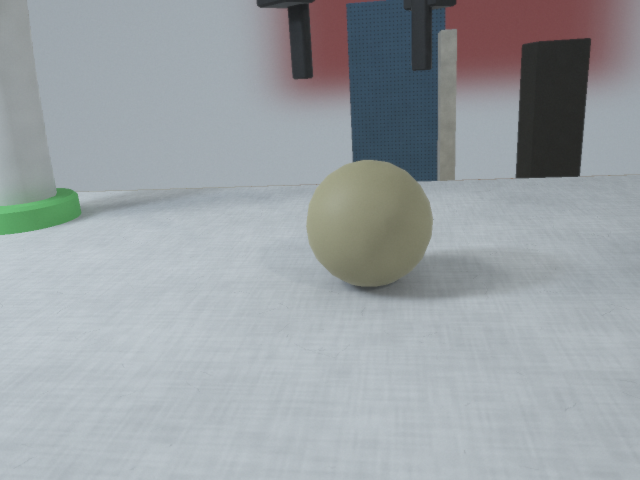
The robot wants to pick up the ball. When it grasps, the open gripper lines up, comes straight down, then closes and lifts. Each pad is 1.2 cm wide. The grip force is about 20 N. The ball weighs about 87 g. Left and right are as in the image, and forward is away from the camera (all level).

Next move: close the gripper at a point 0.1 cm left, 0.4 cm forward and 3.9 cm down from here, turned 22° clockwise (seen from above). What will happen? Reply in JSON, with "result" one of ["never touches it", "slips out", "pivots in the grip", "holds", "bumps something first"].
{"result": "never touches it"}
